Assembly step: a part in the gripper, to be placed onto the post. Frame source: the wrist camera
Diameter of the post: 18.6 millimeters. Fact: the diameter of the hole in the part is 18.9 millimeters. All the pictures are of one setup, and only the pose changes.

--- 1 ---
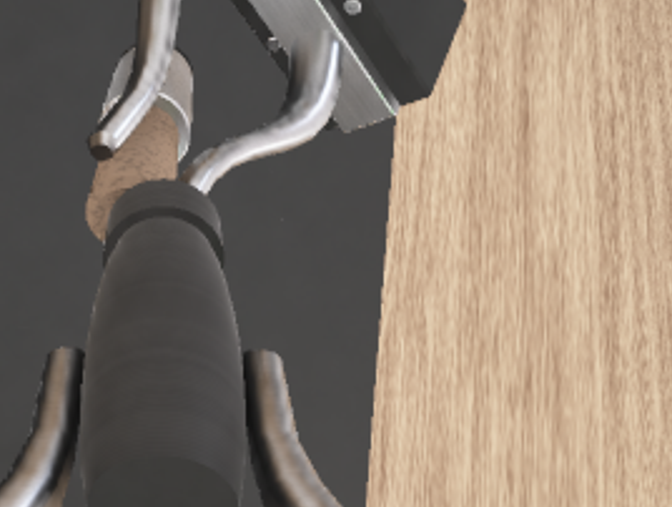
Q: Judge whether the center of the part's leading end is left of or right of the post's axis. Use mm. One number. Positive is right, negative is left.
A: 7.5

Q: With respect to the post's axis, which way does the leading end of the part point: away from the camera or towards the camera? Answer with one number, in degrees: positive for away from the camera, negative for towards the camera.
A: 1
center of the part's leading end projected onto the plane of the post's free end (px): (164, 221)
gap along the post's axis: 3.0 mm

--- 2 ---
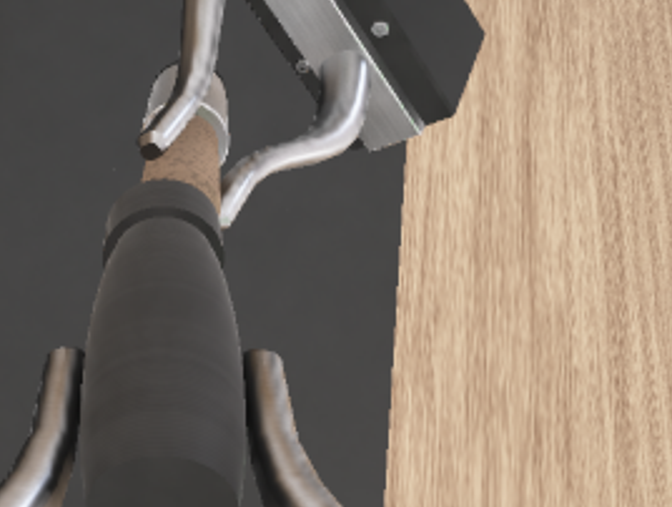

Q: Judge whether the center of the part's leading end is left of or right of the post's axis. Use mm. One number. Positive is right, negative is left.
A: -2.8

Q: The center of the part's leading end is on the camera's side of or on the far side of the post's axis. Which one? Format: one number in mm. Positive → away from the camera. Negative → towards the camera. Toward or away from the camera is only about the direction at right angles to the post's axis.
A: -1.3

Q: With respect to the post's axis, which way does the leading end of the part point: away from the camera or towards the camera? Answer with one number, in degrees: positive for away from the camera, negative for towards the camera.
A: -3
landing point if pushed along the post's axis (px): (166, 205)
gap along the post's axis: 11.5 mm

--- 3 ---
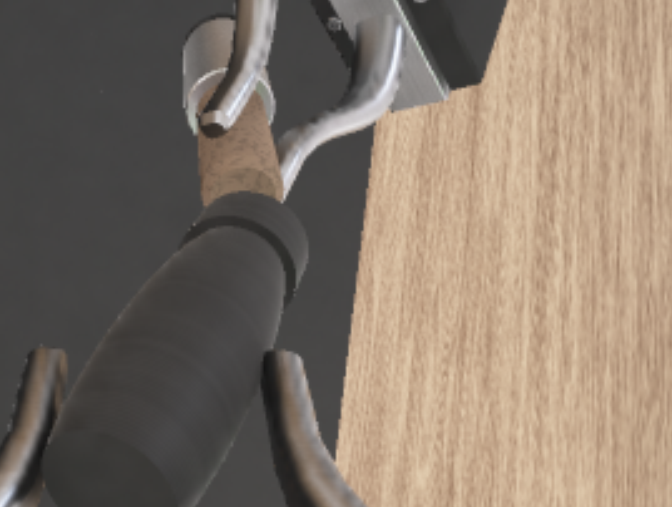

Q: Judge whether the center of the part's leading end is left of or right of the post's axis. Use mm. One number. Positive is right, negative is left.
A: 0.1

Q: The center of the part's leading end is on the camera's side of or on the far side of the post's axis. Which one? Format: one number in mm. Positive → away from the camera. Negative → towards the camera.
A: 0.0

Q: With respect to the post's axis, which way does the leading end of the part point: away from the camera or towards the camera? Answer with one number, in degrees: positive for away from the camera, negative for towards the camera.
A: 10
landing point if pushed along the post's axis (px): (243, 195)
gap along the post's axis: 18.4 mm

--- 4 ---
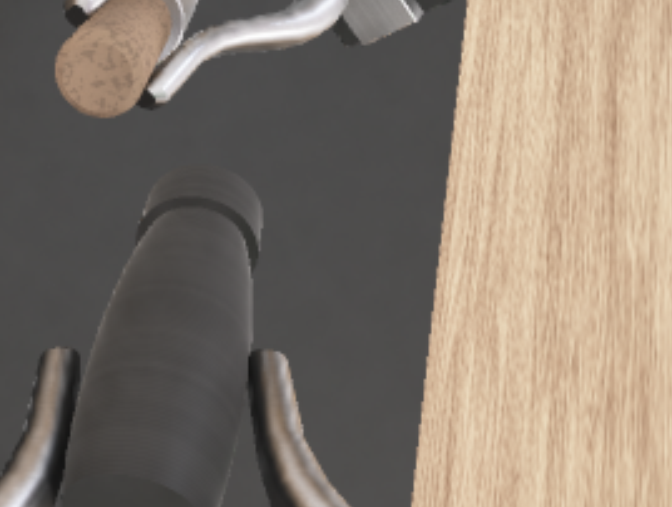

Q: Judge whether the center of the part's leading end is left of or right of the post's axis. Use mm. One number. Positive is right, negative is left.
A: 29.9

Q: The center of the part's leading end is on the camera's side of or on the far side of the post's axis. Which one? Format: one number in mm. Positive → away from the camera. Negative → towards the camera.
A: 15.6

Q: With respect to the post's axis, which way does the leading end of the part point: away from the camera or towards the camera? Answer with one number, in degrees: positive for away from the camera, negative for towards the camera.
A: -6
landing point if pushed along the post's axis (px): (207, 195)
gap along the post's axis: 7.7 mm

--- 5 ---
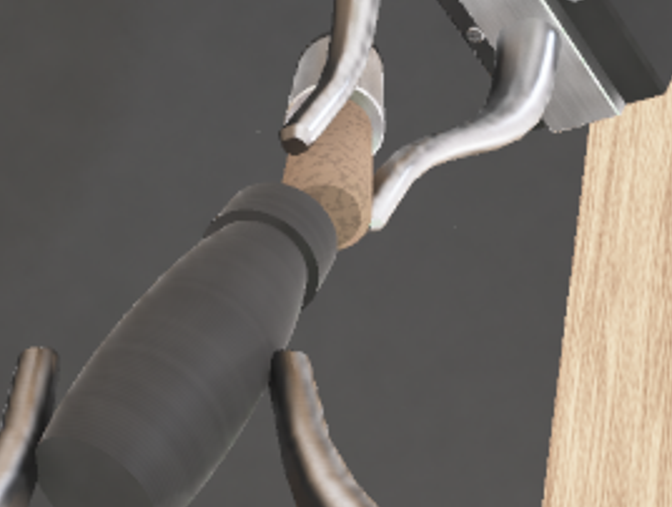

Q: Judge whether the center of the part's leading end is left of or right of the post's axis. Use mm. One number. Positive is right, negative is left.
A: -7.8

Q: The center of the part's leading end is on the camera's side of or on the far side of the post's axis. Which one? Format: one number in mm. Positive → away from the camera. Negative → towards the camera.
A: 3.0

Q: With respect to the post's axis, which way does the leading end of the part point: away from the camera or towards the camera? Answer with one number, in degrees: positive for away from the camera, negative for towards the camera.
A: -2
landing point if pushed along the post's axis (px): (281, 223)
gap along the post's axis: 4.4 mm

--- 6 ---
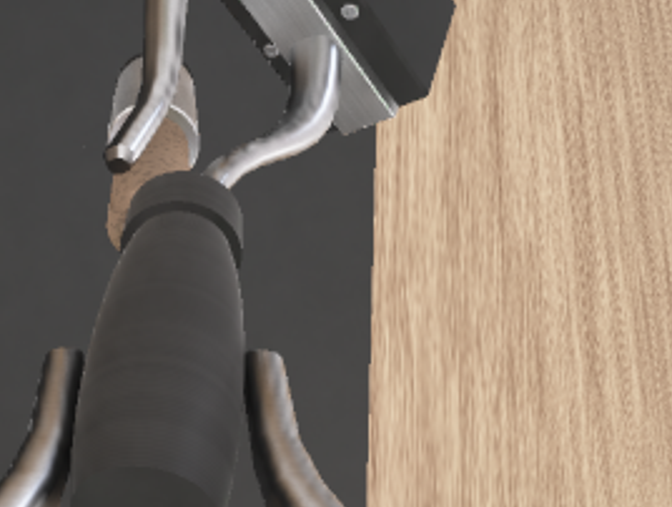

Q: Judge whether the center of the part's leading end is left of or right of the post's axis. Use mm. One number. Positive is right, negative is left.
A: 7.1

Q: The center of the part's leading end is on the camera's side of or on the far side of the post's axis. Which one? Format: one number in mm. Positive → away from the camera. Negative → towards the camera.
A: -4.5

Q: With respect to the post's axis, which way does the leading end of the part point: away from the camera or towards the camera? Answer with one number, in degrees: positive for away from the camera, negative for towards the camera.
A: -3
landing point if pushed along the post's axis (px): (184, 212)
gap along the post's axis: 3.4 mm

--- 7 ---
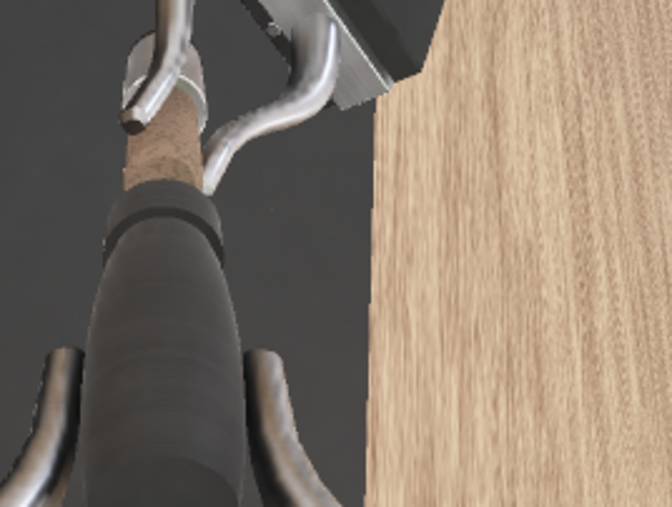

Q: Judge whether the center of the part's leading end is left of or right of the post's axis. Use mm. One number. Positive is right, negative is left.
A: 0.0

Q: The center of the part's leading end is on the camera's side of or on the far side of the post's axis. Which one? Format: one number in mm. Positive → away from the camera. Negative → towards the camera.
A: 0.0

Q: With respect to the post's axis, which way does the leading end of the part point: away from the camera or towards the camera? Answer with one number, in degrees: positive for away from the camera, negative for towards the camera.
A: 0
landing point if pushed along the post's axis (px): (163, 185)
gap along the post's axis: 20.0 mm

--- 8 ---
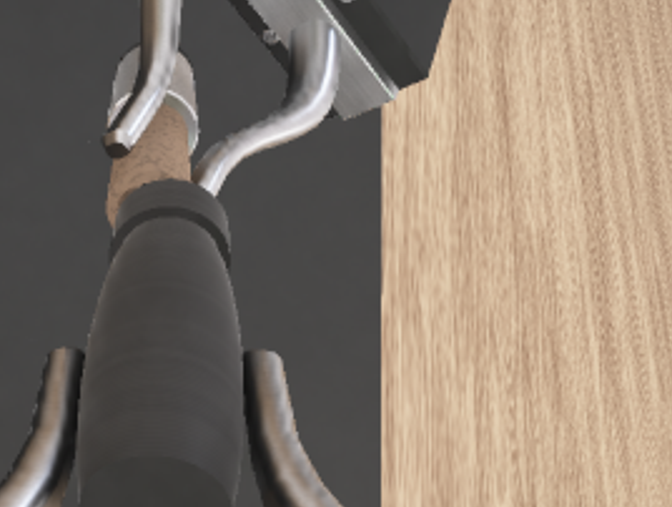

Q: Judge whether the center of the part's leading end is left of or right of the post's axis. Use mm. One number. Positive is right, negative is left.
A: 4.6

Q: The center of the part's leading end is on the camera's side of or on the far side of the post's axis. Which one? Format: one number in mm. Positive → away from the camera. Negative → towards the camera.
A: 0.4

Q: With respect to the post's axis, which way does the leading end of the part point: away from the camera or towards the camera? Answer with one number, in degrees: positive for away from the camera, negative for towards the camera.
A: 0
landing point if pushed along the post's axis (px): (171, 215)
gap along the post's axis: 5.5 mm
